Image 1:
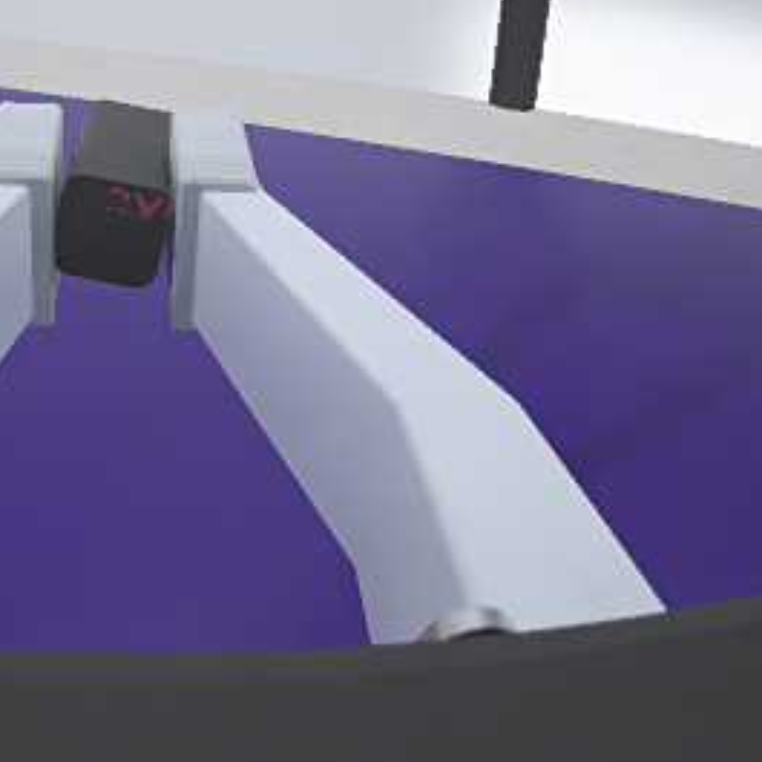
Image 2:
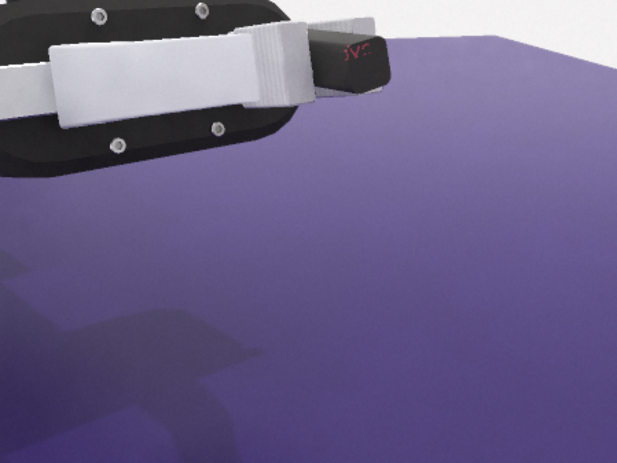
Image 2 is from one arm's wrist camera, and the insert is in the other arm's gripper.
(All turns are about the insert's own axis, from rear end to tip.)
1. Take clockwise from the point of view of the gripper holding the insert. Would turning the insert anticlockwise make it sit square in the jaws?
Yes
